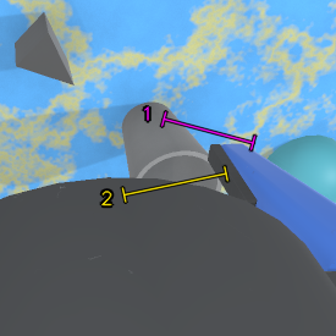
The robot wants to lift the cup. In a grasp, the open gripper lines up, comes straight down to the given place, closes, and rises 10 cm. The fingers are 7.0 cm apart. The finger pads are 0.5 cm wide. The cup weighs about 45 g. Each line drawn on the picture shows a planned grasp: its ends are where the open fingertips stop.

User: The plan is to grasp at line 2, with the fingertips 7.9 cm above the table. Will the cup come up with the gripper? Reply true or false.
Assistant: true
